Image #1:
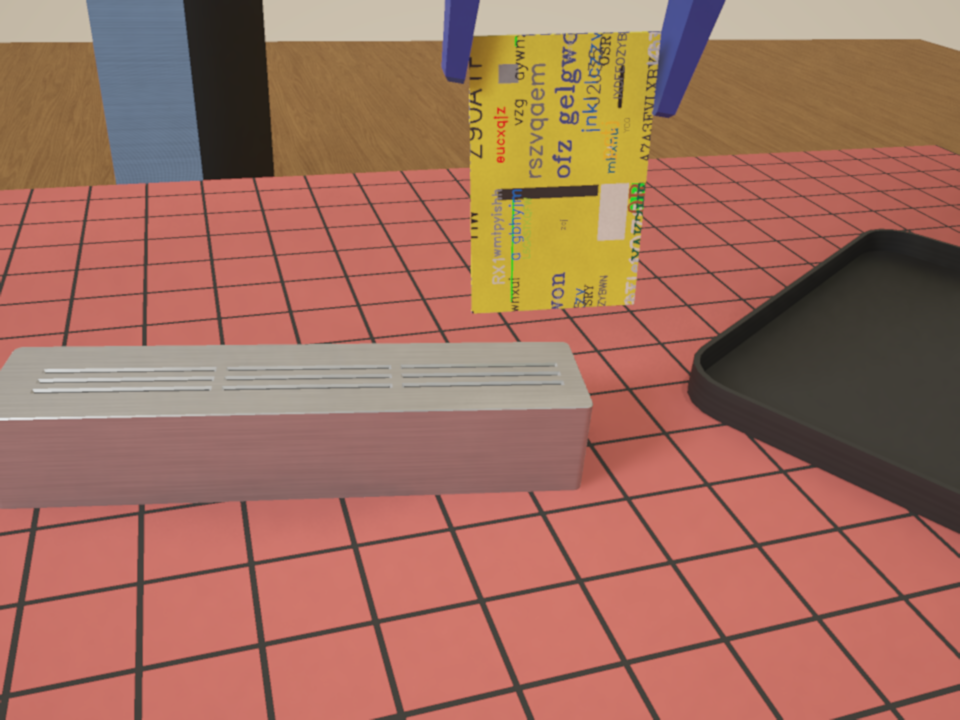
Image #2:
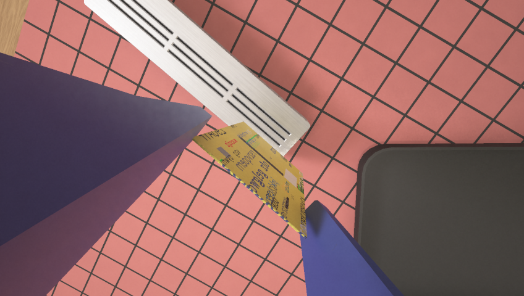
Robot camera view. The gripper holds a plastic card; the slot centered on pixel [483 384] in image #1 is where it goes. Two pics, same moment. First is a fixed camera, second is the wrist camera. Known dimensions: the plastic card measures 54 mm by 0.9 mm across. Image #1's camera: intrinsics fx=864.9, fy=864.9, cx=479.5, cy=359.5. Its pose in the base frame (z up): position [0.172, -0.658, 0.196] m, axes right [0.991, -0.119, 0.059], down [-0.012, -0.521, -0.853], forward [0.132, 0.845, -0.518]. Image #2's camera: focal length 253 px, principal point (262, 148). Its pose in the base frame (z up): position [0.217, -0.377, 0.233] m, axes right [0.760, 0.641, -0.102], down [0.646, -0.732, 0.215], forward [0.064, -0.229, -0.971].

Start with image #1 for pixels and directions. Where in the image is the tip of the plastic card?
(553, 308)
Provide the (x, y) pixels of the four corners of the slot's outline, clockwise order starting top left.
(406, 384), (558, 381), (559, 383), (407, 386)
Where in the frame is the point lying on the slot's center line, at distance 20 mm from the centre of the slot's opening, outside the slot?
(487, 333)
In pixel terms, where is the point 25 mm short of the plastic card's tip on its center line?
(556, 237)
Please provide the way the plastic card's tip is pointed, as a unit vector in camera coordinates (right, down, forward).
[0.00, 0.86, 0.51]
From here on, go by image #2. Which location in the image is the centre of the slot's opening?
(253, 123)
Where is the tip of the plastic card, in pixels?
(272, 147)
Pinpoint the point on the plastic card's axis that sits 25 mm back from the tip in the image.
(268, 155)
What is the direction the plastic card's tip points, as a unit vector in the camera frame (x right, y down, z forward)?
[0.14, -0.17, 0.98]
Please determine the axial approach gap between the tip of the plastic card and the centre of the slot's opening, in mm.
29
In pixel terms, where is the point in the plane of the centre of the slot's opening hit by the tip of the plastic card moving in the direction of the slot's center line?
(274, 140)
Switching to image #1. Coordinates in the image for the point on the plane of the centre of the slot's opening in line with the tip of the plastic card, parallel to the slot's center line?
(544, 381)
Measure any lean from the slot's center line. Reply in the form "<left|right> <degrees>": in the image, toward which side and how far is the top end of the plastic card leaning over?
left 4
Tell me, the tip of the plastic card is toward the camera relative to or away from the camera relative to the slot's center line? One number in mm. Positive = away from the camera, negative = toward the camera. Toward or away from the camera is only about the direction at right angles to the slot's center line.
5
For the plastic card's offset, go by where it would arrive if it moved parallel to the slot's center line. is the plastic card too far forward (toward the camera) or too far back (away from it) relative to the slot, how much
too far back, 5 mm
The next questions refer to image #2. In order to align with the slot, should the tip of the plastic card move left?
Yes
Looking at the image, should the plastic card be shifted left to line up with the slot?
Yes
